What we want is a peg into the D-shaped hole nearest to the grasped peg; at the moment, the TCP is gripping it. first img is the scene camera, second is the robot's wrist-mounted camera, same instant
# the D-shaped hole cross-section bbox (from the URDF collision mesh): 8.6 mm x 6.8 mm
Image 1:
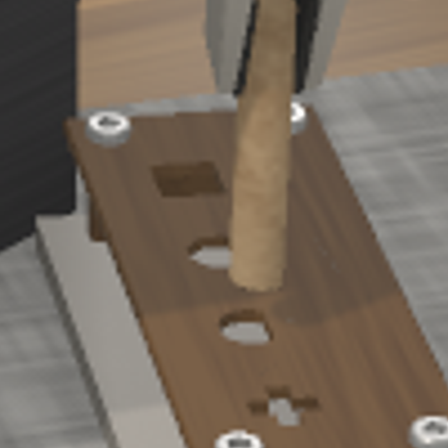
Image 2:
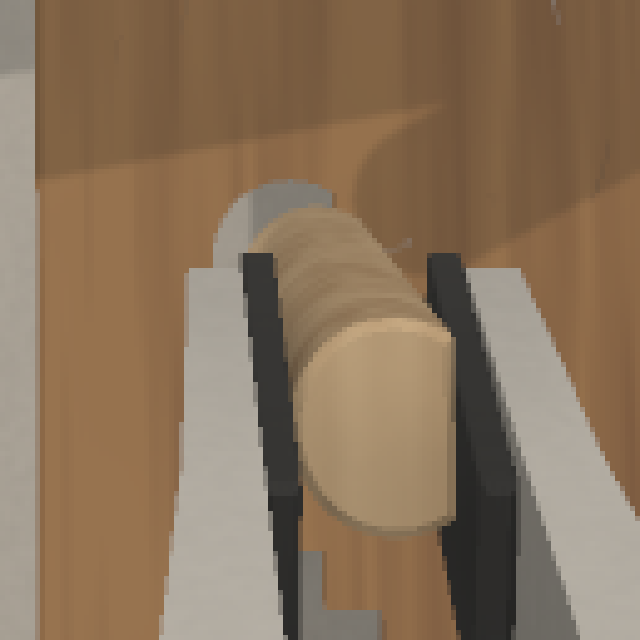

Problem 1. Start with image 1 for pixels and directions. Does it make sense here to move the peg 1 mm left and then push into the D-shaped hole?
Yes. It's already straight, so go ahead.
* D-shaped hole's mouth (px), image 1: [250, 326]
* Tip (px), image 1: [259, 277]
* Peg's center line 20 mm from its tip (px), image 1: [266, 141]
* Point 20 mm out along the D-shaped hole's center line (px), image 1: [256, 193]
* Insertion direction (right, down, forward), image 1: [-0.08, 0.78, 0.62]
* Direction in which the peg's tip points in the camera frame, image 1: [-0.08, 0.78, 0.62]
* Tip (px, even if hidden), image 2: [316, 284]
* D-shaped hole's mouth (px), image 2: [290, 259]
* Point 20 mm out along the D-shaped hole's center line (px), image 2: [317, 311]
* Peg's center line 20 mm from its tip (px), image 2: [348, 343]
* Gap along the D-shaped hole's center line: 8 mm
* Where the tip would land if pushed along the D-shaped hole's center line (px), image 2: [306, 266]
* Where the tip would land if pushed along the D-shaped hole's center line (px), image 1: [257, 327]
